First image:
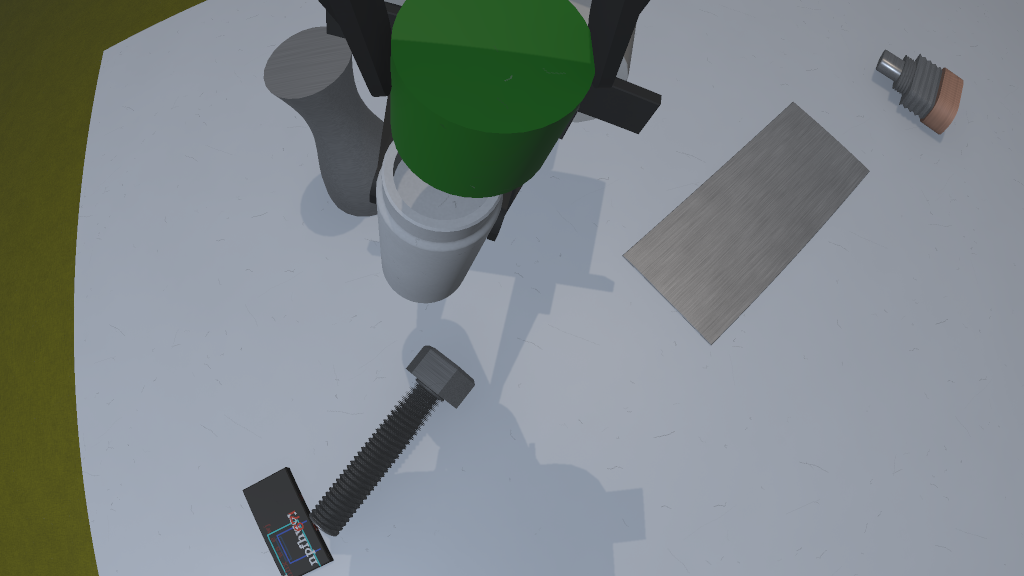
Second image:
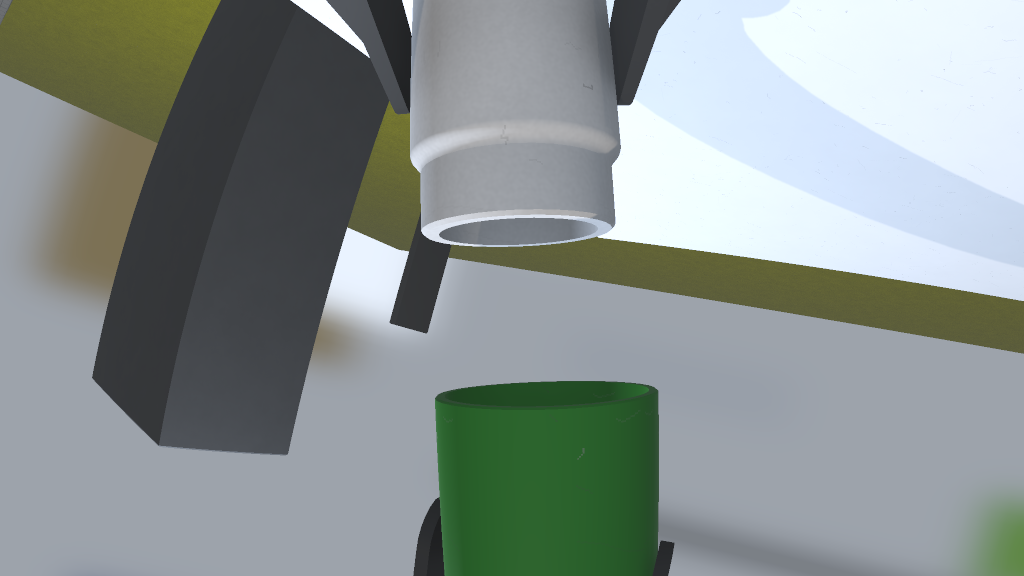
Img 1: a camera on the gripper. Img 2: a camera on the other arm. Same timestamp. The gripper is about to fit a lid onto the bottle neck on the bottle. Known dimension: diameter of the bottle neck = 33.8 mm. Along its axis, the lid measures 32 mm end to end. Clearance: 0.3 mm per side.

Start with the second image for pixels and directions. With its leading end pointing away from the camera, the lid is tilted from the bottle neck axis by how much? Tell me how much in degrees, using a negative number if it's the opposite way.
0
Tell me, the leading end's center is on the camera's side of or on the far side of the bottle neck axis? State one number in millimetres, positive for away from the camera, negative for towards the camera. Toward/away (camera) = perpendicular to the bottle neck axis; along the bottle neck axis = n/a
-2
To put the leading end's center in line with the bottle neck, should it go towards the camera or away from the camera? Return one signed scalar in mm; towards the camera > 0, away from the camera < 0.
-2
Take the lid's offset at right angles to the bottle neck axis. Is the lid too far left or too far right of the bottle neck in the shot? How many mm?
Right, 4 mm
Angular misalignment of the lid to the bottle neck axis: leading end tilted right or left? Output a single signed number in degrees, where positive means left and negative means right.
0
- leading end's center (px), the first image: [473, 121]
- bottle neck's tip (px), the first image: [444, 171]
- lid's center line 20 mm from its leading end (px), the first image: [486, 76]
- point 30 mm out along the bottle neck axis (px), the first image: [456, 119]
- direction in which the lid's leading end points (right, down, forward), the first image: [-0.20, 0.20, 0.96]
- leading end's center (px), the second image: [546, 391]
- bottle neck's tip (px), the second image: [518, 233]
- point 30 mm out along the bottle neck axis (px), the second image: [525, 406]
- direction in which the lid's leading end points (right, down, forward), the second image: [-0.03, -1.00, 0.07]
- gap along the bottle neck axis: 27 mm
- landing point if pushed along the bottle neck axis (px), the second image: [539, 230]
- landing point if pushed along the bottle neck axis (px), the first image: [459, 168]
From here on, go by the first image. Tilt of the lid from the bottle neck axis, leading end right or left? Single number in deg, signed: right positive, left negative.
0
